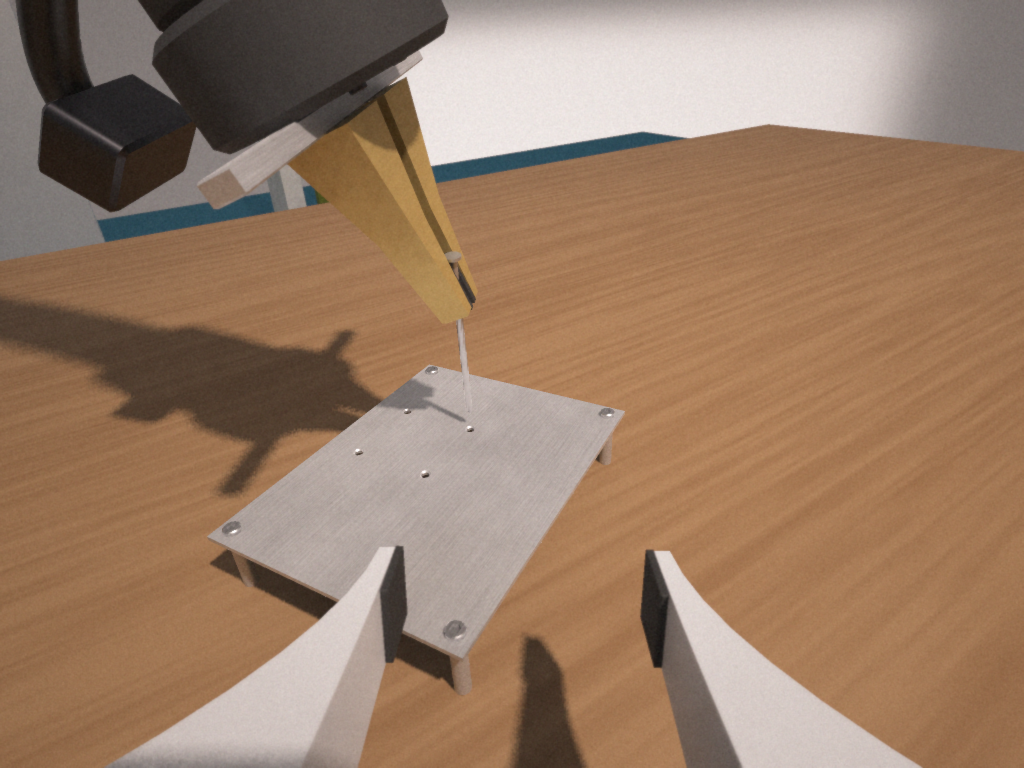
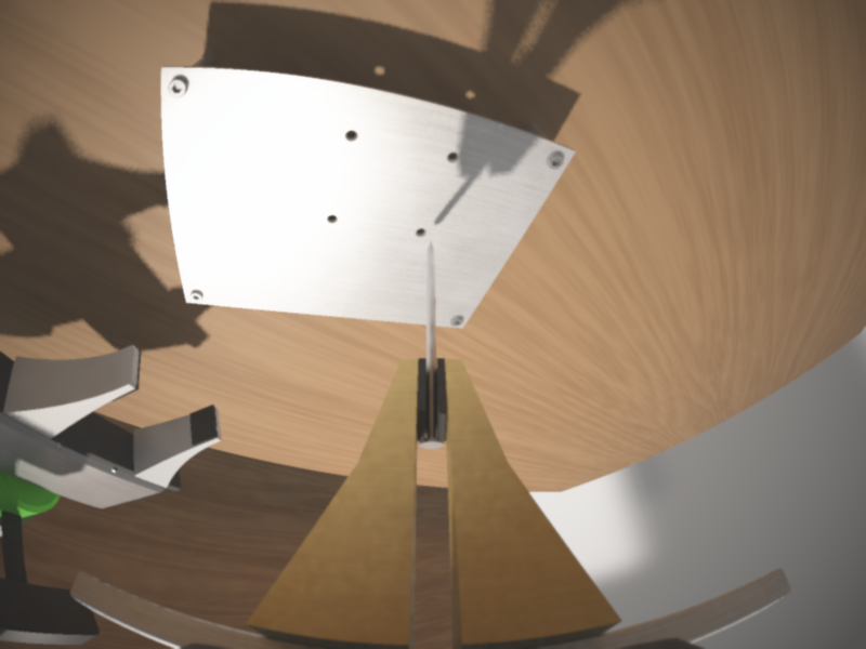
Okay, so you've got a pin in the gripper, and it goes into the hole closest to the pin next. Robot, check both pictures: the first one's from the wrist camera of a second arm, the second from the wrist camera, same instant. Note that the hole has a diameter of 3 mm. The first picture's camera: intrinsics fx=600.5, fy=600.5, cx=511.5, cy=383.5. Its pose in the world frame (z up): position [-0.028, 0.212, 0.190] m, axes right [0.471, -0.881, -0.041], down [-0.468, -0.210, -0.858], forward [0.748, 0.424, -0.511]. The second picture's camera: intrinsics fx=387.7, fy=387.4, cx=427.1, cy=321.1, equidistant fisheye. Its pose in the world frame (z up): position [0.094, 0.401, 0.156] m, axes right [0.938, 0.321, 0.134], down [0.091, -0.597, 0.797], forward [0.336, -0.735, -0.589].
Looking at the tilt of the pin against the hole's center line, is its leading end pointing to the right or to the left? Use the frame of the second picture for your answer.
right

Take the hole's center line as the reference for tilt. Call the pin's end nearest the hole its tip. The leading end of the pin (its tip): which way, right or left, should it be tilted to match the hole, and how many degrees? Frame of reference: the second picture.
Left, 8°

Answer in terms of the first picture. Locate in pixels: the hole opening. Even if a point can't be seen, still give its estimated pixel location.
(470, 429)

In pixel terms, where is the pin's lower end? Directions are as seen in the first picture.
(469, 413)

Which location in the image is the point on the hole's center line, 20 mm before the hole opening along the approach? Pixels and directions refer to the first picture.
(466, 385)

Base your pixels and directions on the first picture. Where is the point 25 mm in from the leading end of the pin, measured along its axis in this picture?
(464, 362)

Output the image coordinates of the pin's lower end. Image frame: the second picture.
(430, 241)

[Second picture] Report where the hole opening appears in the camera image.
(421, 232)

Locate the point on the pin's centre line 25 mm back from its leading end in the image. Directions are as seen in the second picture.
(430, 300)

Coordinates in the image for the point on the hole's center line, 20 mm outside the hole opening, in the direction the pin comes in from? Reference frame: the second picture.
(429, 274)

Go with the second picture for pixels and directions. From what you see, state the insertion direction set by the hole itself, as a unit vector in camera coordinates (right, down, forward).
[-0.13, -0.80, 0.59]

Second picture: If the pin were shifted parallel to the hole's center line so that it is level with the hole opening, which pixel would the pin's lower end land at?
(428, 231)

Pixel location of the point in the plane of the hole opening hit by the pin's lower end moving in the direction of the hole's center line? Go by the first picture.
(470, 425)

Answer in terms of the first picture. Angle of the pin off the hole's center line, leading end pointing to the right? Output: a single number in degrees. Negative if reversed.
1

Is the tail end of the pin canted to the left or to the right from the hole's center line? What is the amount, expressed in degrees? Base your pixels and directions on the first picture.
1 degree left
